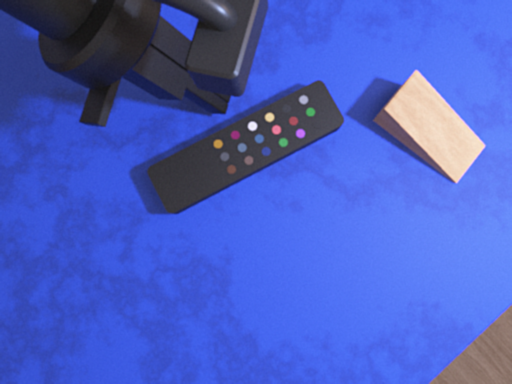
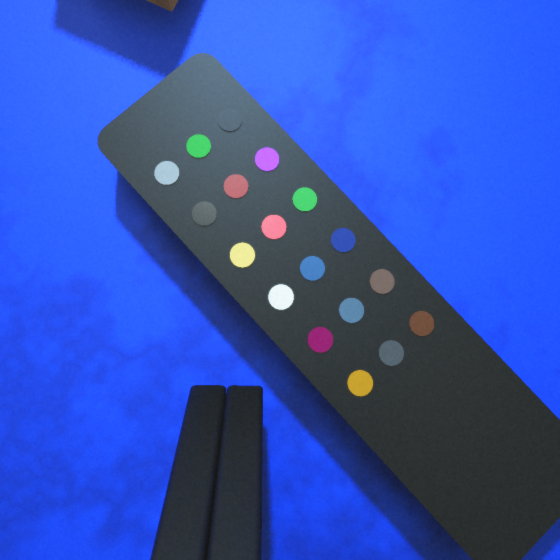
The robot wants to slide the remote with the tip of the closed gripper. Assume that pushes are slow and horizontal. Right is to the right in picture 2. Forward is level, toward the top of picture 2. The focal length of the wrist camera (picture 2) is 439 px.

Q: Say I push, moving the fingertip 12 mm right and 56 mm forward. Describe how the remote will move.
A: It slides, and turns clockwise by about 20° (seen from above).

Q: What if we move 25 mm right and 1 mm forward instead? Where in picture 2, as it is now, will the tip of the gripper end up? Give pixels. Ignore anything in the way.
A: [312, 404]

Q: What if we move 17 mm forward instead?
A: [228, 349]
